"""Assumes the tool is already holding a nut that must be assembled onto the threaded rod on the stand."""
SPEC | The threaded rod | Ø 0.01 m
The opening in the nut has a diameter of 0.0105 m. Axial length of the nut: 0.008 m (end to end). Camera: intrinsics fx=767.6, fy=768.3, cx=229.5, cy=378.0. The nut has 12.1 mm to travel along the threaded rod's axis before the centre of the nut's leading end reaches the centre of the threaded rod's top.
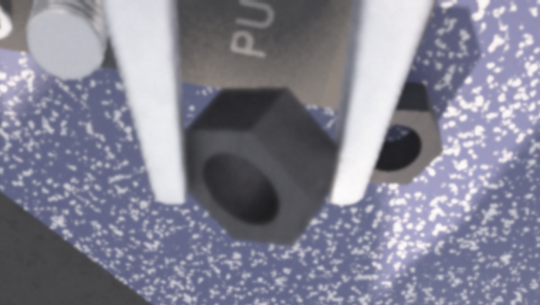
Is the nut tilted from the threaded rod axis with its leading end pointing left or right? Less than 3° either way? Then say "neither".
Right

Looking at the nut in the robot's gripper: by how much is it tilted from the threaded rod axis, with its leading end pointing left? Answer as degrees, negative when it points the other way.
-27

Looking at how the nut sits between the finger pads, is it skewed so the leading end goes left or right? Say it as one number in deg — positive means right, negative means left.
31

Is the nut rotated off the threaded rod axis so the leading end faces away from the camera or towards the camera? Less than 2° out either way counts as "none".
Towards

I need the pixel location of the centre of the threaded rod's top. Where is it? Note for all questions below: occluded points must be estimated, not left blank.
[64, 46]

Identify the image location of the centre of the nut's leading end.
[276, 145]

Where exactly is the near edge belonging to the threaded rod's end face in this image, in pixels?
[64, 11]

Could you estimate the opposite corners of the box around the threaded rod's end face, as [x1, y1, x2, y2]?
[25, 10, 102, 80]

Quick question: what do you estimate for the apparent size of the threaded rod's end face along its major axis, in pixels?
81

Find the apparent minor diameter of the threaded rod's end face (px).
65

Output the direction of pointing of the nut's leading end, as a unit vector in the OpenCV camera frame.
[0.52, -0.74, 0.43]

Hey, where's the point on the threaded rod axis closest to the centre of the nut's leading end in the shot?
[47, 106]

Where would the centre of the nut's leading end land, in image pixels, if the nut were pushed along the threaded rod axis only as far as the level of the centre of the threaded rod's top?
[277, 85]

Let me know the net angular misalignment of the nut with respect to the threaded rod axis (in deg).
29
